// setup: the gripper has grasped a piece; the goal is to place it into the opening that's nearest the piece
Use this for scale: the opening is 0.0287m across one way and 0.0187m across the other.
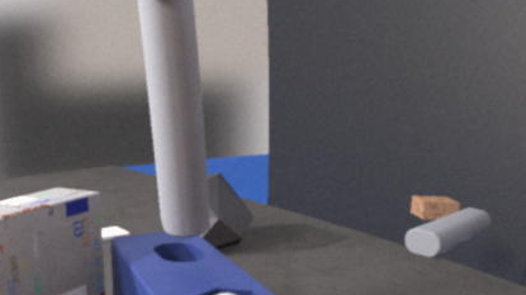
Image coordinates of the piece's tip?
(185, 223)

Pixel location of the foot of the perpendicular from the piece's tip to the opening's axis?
(178, 218)

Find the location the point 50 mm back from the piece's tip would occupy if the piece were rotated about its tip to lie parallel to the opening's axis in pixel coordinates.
(183, 95)

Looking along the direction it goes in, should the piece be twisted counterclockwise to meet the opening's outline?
Yes.

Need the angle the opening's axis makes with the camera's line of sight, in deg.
74 degrees

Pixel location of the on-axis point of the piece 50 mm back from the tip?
(174, 98)

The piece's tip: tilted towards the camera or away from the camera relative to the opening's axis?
Away

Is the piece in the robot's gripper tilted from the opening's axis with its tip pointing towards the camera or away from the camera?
Away

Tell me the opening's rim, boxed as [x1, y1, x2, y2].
[153, 243, 205, 262]

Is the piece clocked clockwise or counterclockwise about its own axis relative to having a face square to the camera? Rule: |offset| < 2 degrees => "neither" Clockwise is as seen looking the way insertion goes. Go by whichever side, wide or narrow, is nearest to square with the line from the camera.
Counterclockwise

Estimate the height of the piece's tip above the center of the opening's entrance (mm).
14.4 mm

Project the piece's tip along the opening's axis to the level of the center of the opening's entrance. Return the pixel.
(185, 258)

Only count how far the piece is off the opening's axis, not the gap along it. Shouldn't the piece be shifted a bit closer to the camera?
No

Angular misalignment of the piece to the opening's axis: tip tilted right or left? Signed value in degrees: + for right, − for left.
3

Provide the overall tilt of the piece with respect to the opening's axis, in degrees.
11 degrees
